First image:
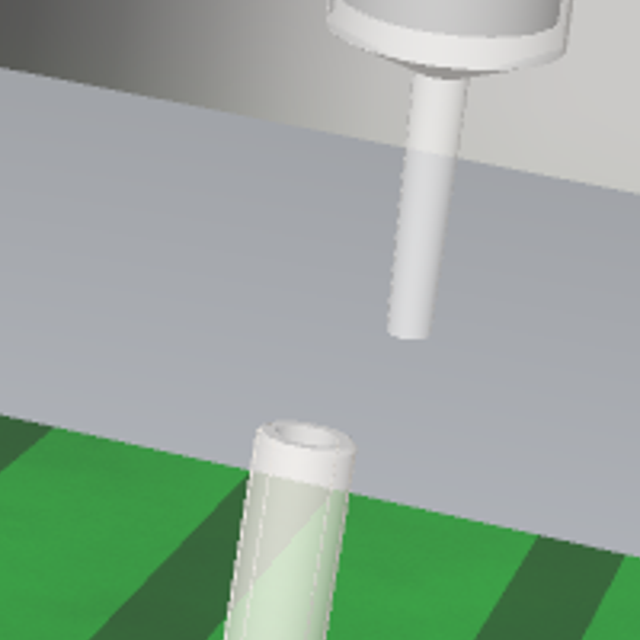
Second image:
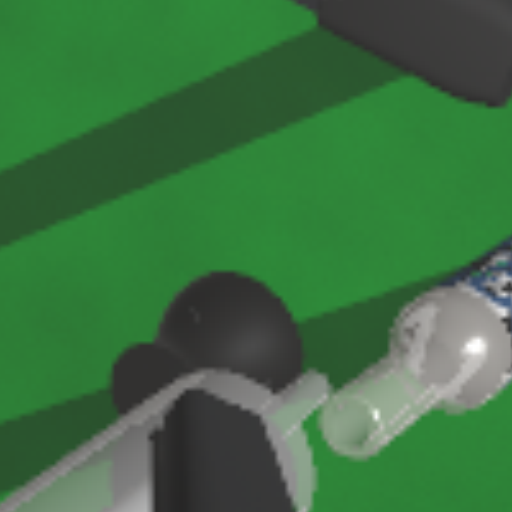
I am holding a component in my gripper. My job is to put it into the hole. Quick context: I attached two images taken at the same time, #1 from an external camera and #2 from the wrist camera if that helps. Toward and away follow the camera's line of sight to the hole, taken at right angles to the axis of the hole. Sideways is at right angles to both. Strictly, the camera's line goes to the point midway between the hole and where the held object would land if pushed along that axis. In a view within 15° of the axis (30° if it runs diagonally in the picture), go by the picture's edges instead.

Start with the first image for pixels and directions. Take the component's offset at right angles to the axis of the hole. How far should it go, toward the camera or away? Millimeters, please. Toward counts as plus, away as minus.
-6.6 mm

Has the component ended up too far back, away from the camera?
No
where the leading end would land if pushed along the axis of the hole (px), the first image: (385, 472)
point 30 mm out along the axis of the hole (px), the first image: (365, 73)

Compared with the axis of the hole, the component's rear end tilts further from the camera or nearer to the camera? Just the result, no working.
nearer

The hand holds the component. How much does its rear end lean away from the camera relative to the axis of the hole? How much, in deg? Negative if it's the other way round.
-6
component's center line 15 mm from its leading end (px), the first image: (431, 149)
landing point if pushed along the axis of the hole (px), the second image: (361, 354)
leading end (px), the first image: (408, 331)
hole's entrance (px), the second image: (349, 427)
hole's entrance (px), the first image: (307, 435)

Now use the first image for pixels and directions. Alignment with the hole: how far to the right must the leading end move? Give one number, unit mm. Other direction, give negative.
-6.6
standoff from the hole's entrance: 11.5 mm
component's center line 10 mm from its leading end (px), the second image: (281, 415)
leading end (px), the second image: (315, 386)

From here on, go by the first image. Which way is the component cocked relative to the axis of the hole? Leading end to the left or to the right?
right

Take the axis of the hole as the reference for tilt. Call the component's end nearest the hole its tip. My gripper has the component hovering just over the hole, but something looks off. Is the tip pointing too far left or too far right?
Too far right.
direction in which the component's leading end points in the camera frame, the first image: [-0.09, 0.95, 0.31]
